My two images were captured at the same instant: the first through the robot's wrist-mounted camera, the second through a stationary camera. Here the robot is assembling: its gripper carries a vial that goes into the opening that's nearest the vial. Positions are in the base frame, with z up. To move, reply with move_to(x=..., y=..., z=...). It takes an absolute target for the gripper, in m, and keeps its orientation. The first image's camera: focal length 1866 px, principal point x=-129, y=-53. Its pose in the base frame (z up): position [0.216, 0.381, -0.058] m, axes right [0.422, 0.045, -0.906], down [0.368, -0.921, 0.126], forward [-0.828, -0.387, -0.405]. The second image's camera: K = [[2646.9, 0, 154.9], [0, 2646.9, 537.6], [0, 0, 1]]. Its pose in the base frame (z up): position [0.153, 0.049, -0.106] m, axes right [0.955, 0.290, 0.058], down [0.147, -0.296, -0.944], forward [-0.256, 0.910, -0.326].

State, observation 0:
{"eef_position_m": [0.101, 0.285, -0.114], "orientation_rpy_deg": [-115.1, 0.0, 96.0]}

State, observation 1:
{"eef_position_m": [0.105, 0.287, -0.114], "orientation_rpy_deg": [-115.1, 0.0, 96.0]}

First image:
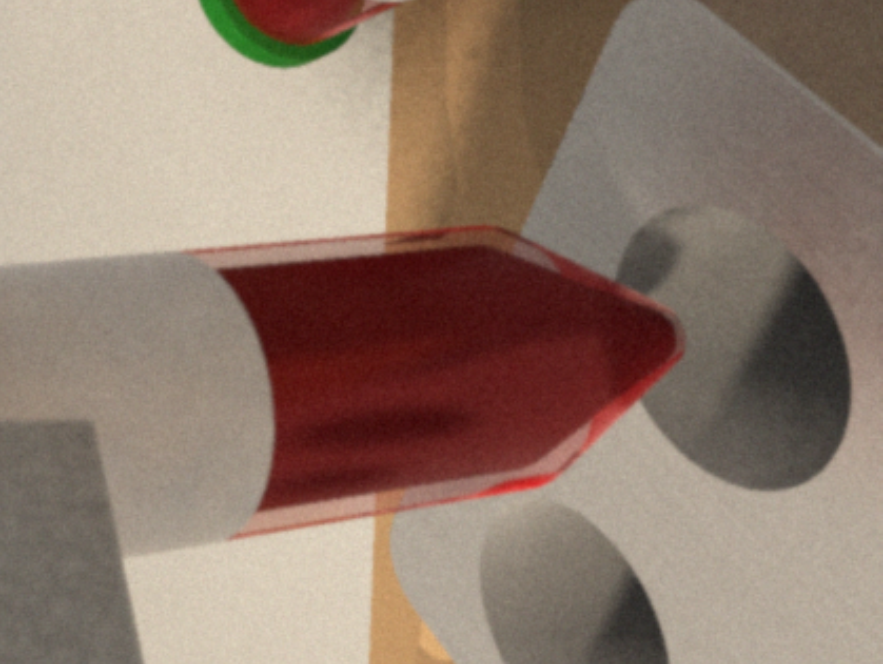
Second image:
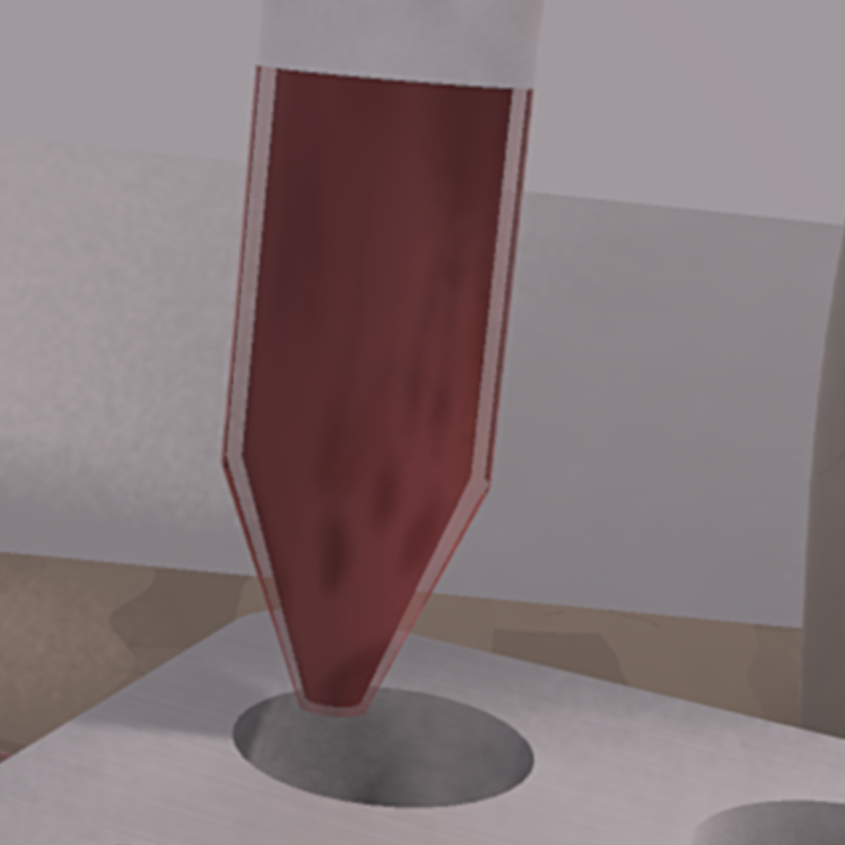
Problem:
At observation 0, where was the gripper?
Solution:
[0.101, 0.285, -0.114]

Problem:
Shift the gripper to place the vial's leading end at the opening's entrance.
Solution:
move_to(x=0.110, y=0.288, z=-0.117)

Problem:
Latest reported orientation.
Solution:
[-115.1, 0.0, 96.0]
